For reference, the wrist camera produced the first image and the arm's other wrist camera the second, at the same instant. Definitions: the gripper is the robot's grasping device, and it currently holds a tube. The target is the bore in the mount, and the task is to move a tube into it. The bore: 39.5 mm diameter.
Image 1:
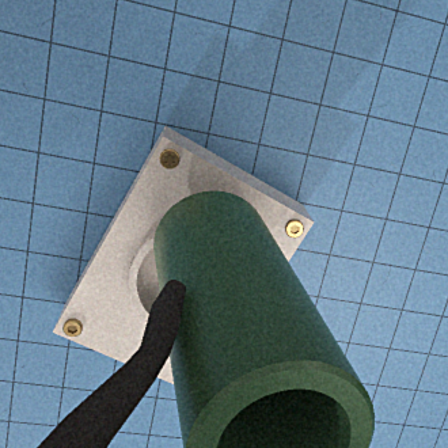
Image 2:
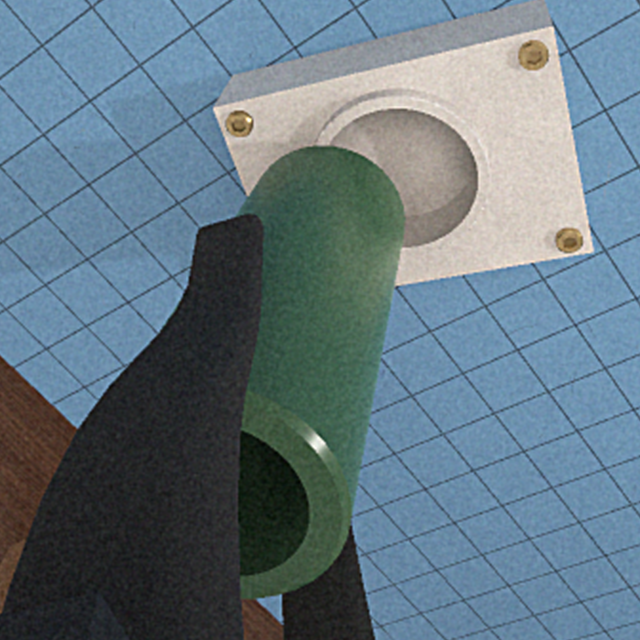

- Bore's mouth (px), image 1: (192, 283)
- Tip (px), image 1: (211, 244)
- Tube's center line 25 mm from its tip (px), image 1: (223, 277)
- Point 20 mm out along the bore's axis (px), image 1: (192, 308)
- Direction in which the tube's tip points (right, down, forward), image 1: [-0.26, -0.40, 0.88]
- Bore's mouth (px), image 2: (398, 181)
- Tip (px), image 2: (326, 219)
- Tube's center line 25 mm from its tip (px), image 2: (308, 265)
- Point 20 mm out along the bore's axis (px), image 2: (393, 222)
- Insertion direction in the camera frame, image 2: [0.13, -0.49, 0.86]
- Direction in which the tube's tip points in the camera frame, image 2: [0.16, -0.38, 0.91]
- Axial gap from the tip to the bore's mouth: 7 mm
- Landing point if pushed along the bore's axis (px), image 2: (330, 205)
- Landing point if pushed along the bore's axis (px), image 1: (210, 237)
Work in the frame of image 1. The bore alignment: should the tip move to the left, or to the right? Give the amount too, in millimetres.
7 mm left
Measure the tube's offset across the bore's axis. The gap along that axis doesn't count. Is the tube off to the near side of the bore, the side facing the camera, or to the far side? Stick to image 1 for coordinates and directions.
near
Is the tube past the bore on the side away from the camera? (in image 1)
No
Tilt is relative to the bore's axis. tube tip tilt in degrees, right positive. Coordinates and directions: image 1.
-6.2
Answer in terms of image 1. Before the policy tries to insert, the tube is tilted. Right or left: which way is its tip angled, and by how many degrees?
Left, 6.2 degrees
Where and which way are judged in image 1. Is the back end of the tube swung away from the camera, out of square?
Yes
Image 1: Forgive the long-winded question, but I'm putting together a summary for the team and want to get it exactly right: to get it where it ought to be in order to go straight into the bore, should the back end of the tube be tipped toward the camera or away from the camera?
Toward
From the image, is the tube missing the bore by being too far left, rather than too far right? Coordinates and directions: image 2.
Yes
